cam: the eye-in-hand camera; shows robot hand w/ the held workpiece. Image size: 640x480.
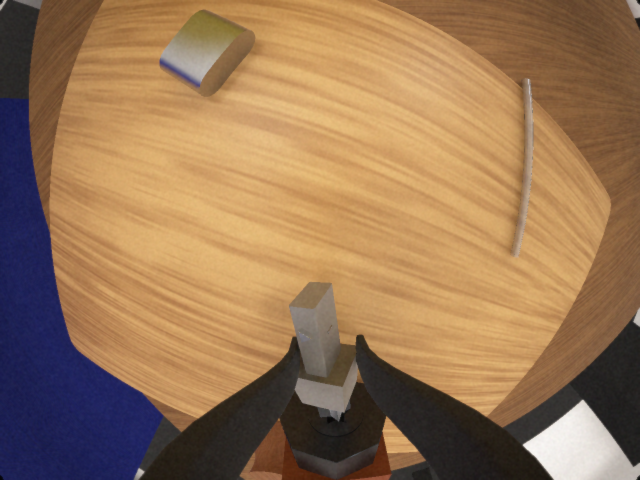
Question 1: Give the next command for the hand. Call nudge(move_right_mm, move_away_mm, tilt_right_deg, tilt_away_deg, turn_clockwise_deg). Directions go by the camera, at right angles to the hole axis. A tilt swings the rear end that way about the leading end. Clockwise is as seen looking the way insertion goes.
nudge(0.8, 1.6, 5, 0, -22)
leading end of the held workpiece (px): [334, 409]
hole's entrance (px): [335, 413]
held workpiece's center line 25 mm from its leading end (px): [329, 385]
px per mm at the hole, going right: 1.6
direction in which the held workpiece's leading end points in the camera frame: [0.14, 0.95, 0.29]
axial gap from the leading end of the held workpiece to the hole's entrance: 6.7 mm
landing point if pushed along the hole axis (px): [334, 415]
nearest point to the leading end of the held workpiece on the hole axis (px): [335, 407]
